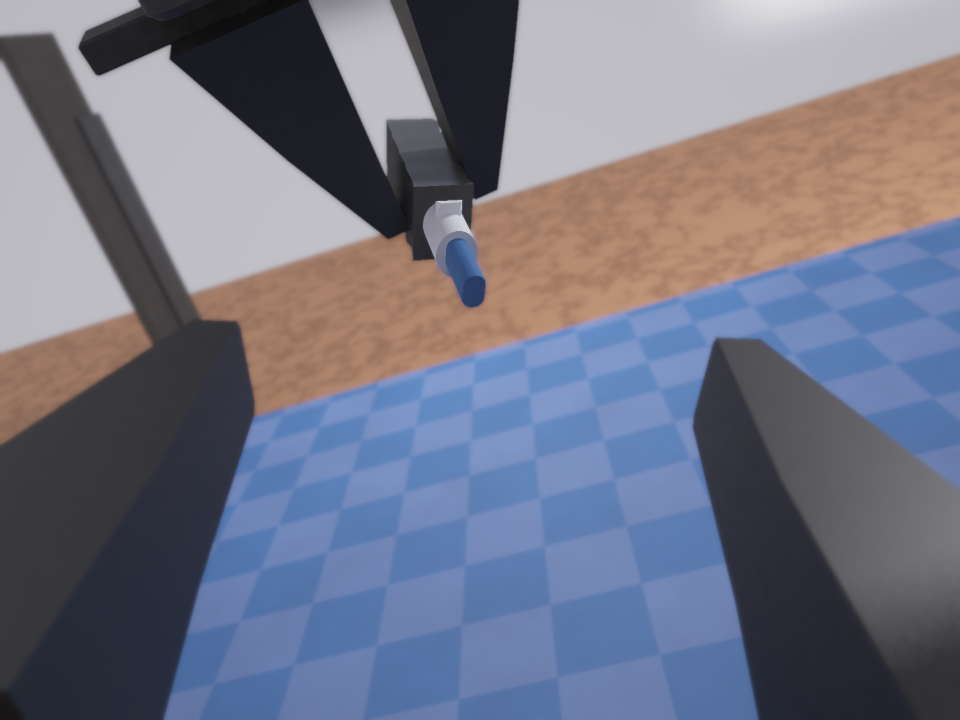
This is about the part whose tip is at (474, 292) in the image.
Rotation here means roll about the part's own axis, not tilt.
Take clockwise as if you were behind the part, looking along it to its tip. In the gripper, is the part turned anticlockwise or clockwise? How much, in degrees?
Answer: anticlockwise, 22°
